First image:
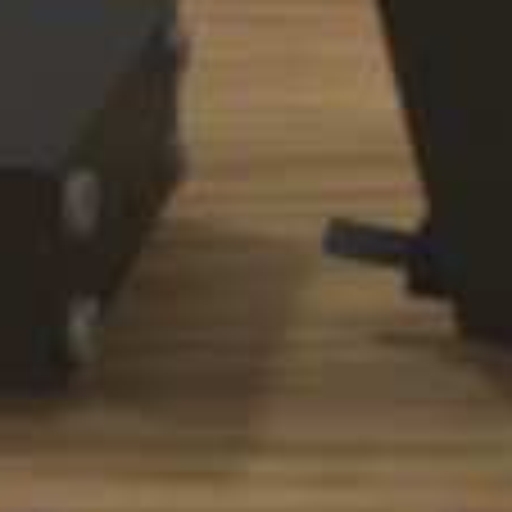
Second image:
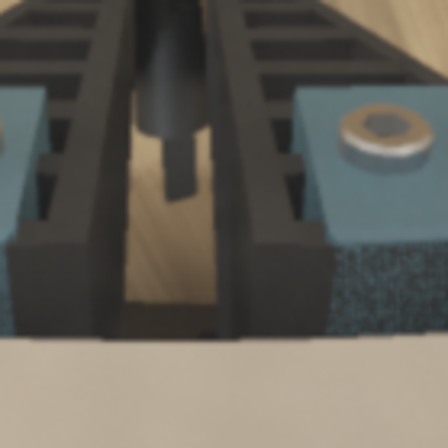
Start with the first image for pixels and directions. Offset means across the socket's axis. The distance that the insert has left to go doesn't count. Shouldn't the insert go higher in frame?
Yes

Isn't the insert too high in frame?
No

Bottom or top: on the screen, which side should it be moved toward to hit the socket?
top

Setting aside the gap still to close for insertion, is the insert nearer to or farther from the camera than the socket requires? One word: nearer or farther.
farther

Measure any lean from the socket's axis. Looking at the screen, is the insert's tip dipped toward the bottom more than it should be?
No

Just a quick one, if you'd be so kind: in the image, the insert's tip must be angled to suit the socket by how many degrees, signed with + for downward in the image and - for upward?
+5°

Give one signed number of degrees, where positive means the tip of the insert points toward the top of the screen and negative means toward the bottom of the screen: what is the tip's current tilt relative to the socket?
5
